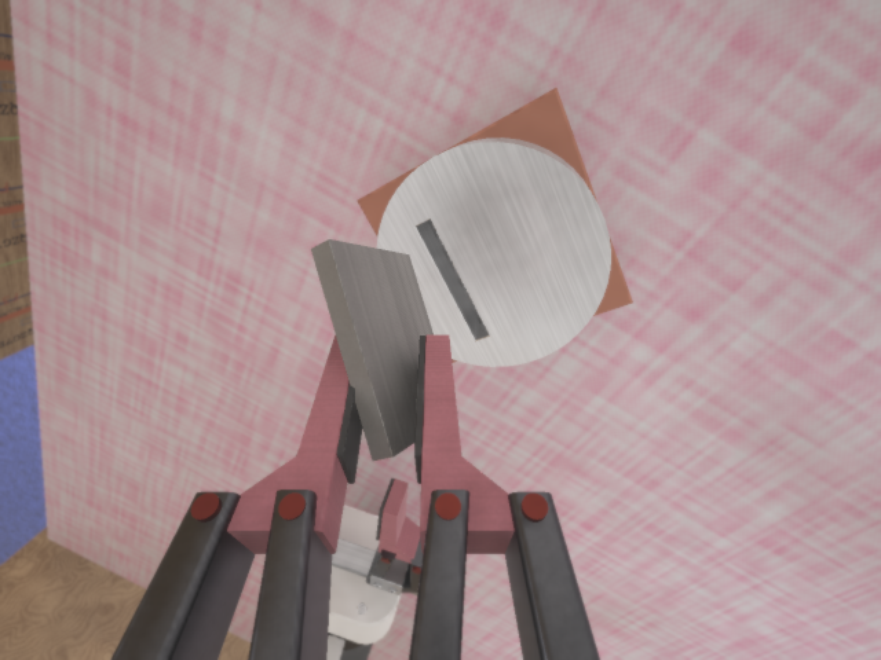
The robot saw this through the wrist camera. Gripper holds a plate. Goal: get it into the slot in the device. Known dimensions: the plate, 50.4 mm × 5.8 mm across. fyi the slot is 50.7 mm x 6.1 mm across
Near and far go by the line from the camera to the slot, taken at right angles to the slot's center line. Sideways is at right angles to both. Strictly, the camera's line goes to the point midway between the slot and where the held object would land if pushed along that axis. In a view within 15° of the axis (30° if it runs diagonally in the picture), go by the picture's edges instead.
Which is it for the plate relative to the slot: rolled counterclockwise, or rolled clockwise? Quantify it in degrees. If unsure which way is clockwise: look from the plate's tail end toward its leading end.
clockwise, 1°

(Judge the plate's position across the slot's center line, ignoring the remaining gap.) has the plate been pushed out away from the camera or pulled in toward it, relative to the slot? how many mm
pushed out away from the camera, 3 mm

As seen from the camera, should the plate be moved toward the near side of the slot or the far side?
near

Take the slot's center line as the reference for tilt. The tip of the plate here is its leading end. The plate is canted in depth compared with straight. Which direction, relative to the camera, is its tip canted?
Away from the camera

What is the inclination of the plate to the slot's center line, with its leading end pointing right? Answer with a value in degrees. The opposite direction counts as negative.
21

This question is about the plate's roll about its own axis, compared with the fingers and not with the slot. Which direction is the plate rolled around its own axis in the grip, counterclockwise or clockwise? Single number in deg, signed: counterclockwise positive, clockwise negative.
19
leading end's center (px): (425,335)
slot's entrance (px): (454,283)
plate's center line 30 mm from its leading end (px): (368,346)
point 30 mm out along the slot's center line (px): (436,318)
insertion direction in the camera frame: [0.21, -0.47, 0.86]
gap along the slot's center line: 38 mm
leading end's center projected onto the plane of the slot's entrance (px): (449,289)
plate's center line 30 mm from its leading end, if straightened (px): (395,395)
